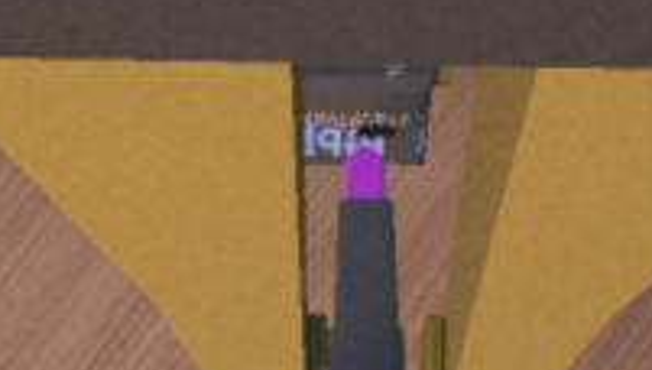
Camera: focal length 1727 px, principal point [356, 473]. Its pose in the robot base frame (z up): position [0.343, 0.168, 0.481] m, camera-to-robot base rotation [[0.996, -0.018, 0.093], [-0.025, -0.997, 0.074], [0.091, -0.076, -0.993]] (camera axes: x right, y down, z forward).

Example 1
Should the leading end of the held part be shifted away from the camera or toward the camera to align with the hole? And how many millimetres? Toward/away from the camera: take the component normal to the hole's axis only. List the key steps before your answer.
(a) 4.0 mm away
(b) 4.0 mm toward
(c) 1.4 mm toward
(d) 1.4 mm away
Tip at [365, 147], hole at [376, 131]
Gap along the axis ≈ 8.0 mm
Pushed straight in, it lands at [360, 108]
Its miss has a component of 25.3 px toward the camera
Scale that way ≈ 6.38 px/mm
Offset = 25.3 / 6.38 = 4.0 mm
So: a
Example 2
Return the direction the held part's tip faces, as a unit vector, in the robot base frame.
[0.07, 0.84, -0.54]
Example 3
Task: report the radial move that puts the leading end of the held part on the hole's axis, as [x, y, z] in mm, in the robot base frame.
[2.3, -2.2, -2.9]
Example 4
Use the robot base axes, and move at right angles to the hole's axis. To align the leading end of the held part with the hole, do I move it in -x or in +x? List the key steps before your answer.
Move right ≈ 1.7 mm, along [0.99, 0.10, 0.13]
Move away from the camera ≈ 4.0 mm, along [0.17, -0.59, -0.79]
x: 1.7 × 0.99 + 4.0 × 0.17 = 2.4 mm
So: +x
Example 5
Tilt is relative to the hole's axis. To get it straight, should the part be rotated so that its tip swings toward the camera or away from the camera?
Away from the camera
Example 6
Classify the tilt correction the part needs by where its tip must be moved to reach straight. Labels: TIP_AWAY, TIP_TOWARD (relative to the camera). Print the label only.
TIP_AWAY
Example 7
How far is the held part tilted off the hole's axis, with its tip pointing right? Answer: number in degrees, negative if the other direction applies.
5
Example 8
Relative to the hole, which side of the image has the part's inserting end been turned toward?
Right
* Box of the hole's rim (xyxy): [356, 125, 397, 137]
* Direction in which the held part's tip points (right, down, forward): [0.00, -0.80, 0.61]
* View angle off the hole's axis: 38 deg
